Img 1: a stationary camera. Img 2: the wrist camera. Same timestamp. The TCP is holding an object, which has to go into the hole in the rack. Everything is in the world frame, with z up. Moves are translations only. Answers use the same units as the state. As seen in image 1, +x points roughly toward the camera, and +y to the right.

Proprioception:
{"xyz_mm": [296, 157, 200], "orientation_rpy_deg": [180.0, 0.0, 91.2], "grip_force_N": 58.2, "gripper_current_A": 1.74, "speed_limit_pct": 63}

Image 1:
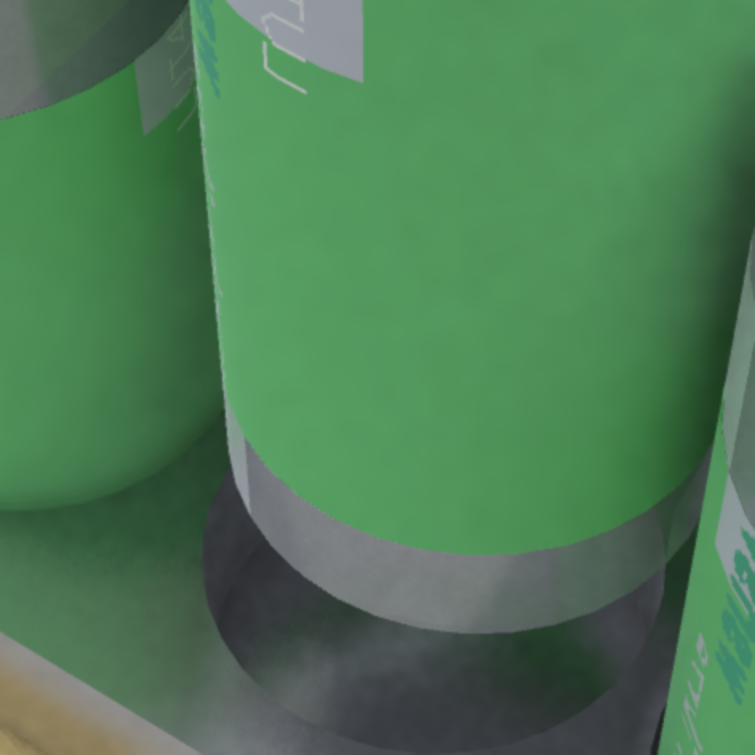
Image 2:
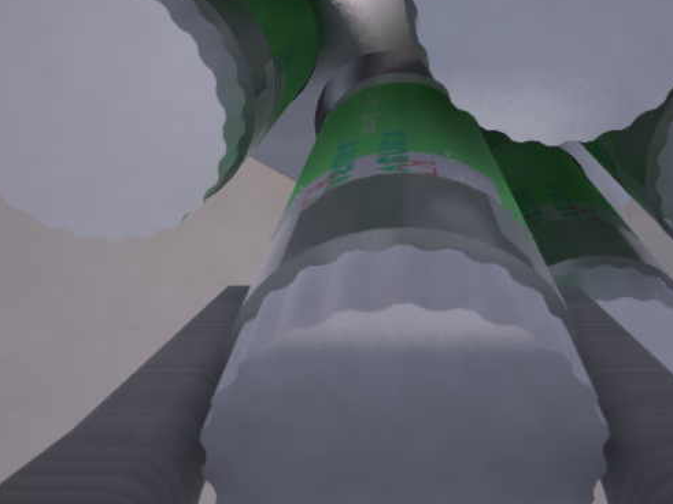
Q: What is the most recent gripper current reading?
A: 1.74 A
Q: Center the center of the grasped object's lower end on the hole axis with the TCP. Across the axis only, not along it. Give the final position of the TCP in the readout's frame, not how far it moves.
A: [295, 153, 200]
